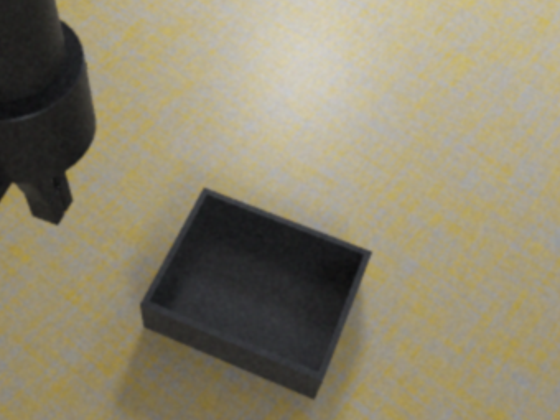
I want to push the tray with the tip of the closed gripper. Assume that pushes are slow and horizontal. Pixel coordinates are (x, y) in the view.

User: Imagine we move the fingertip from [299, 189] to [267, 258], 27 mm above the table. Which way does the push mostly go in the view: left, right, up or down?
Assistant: down

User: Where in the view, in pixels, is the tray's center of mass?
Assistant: [256, 293]

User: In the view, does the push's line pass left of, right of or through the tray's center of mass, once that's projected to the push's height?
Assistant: Through it

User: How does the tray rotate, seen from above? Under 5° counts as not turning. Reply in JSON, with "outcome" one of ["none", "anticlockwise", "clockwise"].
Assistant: {"outcome": "none"}
